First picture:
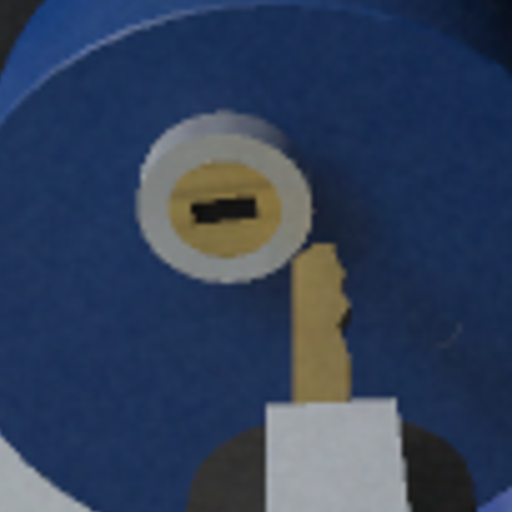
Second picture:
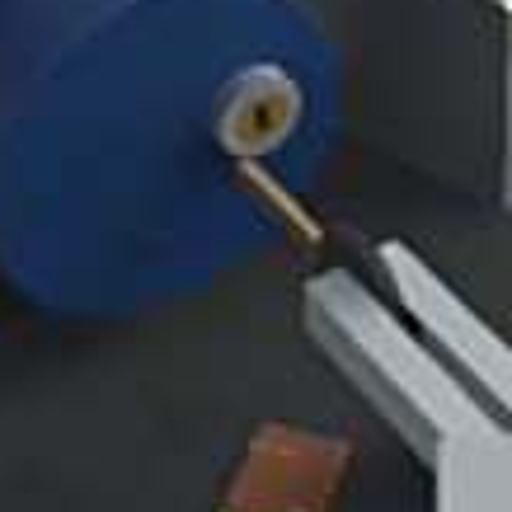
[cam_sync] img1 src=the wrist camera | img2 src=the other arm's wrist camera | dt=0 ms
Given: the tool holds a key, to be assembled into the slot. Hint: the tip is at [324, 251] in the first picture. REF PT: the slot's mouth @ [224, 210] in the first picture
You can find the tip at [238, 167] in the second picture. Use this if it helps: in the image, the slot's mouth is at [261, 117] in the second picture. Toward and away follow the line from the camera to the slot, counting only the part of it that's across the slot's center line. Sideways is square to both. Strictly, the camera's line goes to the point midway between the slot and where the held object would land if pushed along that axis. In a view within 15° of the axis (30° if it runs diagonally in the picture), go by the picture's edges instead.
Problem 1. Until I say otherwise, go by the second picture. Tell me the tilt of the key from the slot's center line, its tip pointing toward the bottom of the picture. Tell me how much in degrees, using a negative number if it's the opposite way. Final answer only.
0
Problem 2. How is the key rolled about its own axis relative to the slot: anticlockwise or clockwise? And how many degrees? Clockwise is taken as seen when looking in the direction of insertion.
Clockwise, 5°
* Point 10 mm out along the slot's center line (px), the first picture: [220, 258]
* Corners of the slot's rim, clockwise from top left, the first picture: [190, 202], [255, 195], [259, 217], [194, 225]
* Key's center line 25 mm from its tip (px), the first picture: [328, 384]
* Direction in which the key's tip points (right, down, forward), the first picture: [0.00, -0.31, 0.95]
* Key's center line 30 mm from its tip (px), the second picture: [317, 247]
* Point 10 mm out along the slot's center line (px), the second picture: [287, 142]
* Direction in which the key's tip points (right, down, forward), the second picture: [-0.63, -0.46, 0.63]
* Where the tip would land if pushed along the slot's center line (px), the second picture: [238, 167]
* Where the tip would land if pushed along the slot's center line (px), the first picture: [324, 251]
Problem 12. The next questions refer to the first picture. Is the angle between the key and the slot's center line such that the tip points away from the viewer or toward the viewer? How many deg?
0°
